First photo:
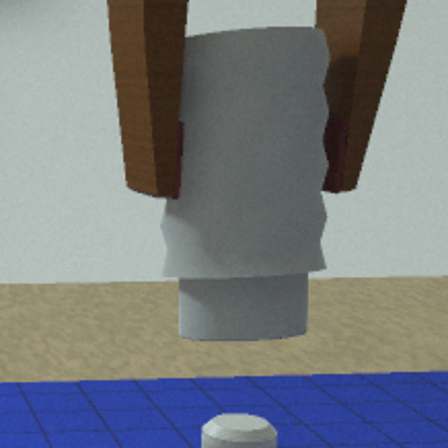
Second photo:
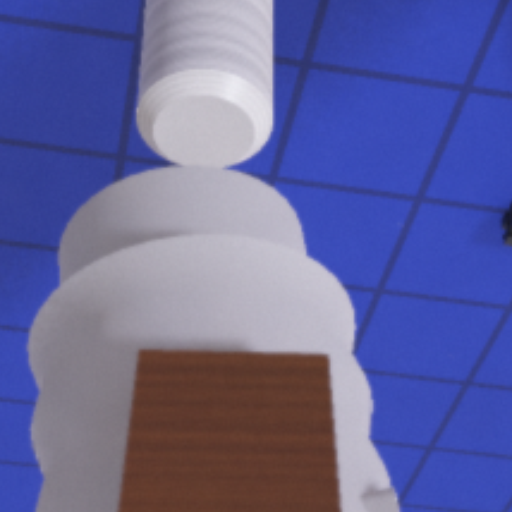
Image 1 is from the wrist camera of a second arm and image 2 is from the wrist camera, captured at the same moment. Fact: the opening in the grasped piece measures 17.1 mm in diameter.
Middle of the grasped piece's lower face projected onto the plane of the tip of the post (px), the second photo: (188, 118)
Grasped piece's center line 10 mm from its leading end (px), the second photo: (190, 325)

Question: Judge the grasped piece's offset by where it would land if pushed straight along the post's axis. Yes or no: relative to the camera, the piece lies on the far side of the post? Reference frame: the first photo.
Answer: No

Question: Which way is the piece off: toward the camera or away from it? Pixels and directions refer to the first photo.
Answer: Toward the camera, 3 mm.
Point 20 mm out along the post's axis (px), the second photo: (198, 267)
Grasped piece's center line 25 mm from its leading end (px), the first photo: (242, 209)
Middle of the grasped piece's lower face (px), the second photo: (181, 251)
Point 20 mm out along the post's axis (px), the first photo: (248, 330)
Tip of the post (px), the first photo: (240, 421)
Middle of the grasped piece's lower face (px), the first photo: (242, 333)
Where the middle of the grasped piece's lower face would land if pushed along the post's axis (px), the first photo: (234, 425)

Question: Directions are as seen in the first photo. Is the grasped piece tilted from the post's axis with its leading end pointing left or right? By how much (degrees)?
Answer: 5 deg right
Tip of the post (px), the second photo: (204, 133)

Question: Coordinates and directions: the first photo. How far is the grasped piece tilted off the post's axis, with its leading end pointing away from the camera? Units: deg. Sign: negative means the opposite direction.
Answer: -6
